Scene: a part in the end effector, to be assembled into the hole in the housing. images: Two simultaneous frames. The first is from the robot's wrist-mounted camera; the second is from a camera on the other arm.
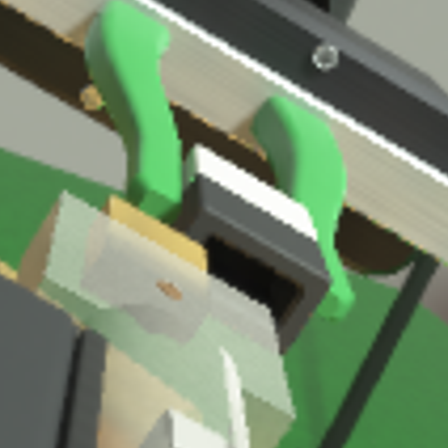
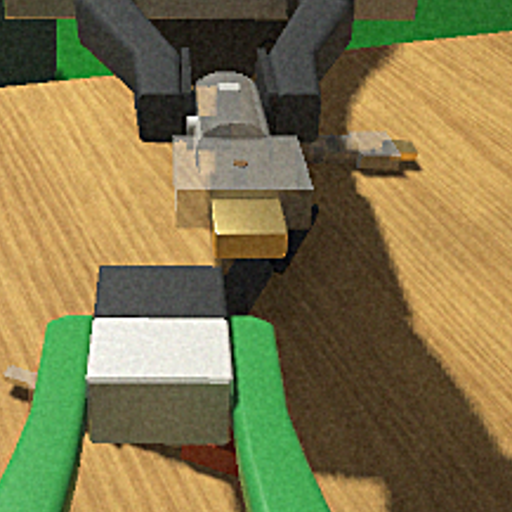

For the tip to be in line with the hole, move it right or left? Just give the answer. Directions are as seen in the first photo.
right
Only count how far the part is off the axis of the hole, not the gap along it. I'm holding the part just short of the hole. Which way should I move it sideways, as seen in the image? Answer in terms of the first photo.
Right.
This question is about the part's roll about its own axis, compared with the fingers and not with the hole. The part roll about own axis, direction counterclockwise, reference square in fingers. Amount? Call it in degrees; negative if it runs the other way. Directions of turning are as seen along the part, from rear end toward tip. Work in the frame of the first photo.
0
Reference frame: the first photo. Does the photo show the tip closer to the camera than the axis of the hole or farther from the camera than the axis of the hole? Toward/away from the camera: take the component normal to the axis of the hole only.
closer
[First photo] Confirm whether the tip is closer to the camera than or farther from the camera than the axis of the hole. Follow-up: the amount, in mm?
9.5 mm closer
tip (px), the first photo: (146, 238)
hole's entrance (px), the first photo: (243, 282)
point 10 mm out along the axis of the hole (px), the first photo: (250, 321)
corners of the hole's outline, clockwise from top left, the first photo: (210, 236), (302, 289), (276, 328), (184, 275)
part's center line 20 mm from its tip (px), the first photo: (146, 326)
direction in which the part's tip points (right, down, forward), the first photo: [-0.01, -0.20, 0.98]
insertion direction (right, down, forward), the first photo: [0.00, -0.19, 0.98]
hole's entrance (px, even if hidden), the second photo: (160, 295)
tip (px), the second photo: (250, 245)
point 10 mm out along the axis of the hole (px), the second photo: (161, 256)
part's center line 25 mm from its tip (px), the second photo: (236, 168)
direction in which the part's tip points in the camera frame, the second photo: [0.02, 0.55, -0.83]
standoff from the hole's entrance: 10.0 mm
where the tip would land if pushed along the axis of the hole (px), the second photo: (256, 284)
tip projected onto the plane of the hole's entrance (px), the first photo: (148, 205)
